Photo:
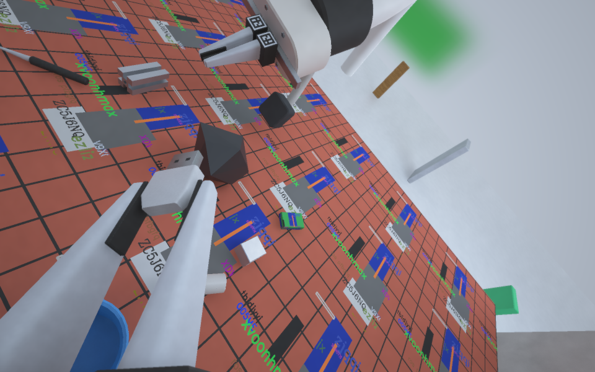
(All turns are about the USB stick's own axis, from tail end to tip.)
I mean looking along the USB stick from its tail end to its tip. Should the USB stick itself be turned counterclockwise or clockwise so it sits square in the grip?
clockwise
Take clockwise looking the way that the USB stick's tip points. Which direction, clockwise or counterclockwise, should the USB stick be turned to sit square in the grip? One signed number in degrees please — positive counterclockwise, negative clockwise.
-11
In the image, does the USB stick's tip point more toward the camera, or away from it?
away
